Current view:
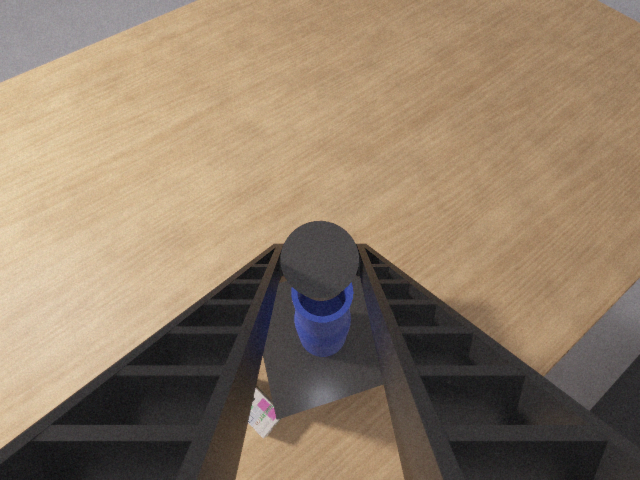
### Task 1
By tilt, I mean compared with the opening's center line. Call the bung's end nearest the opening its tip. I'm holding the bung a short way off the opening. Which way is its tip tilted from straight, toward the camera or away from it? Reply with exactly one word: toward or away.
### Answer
away
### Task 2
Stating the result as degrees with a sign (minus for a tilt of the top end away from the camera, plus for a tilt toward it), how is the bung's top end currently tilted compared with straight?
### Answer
+12°
